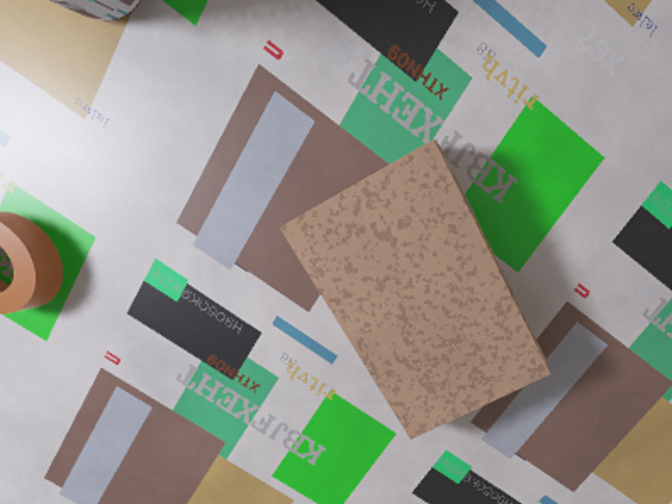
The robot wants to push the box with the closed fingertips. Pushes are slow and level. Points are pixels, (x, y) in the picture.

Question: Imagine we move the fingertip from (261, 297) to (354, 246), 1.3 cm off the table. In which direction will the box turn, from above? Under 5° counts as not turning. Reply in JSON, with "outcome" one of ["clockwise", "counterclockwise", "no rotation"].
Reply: {"outcome": "clockwise"}
